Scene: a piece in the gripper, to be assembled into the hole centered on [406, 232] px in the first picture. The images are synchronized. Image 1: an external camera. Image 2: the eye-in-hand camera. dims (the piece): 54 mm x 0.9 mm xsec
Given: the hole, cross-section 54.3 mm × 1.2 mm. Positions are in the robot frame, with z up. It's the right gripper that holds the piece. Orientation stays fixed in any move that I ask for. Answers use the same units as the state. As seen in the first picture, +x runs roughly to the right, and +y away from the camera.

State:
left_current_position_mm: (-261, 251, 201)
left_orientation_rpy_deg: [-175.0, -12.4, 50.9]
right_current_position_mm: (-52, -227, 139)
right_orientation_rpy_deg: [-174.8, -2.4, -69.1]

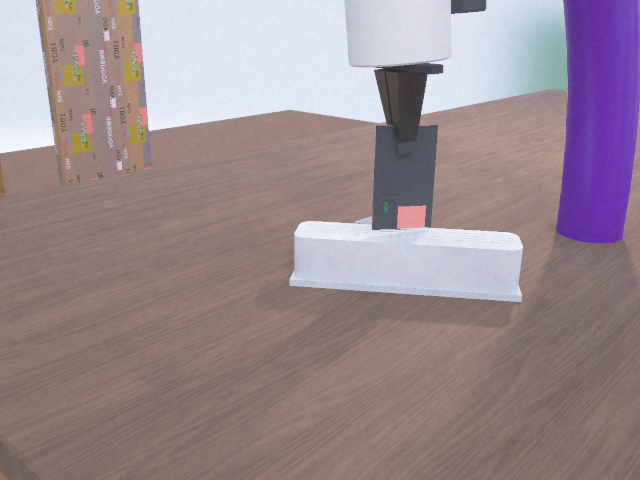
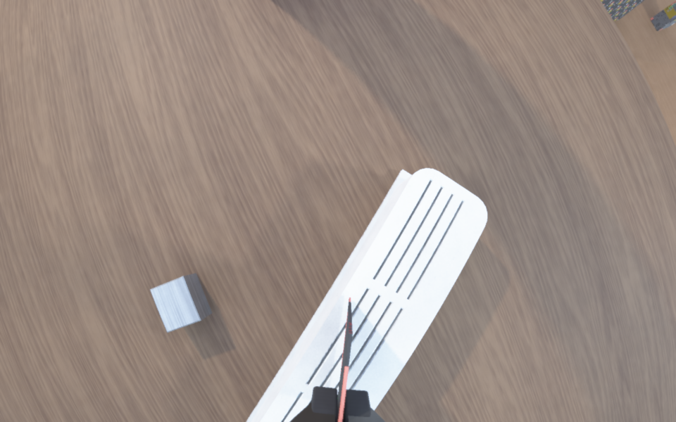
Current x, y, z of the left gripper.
(-261, 251, 201)
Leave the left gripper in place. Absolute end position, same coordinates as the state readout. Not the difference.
(-261, 251, 201)
